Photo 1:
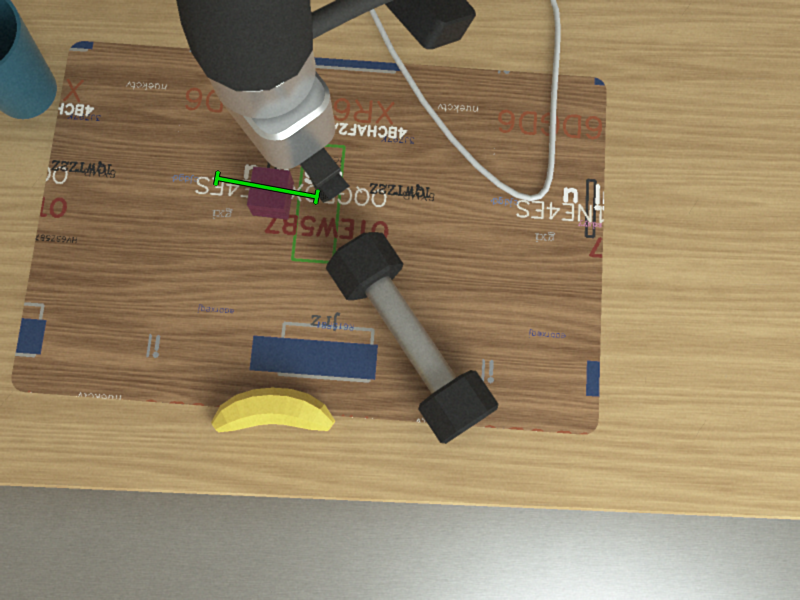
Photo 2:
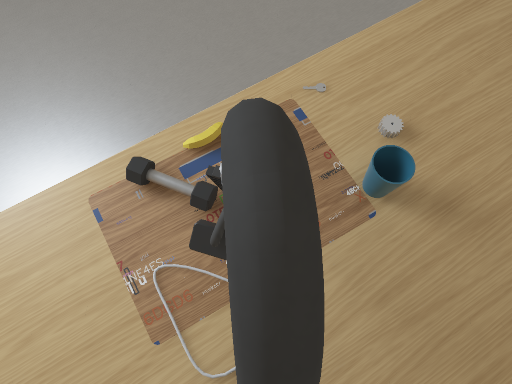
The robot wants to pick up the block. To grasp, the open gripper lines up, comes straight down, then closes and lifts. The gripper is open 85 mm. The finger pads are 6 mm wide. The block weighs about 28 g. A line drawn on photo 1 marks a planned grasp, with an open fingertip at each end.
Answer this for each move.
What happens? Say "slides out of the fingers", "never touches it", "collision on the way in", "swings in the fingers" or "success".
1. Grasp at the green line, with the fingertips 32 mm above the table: never touches it
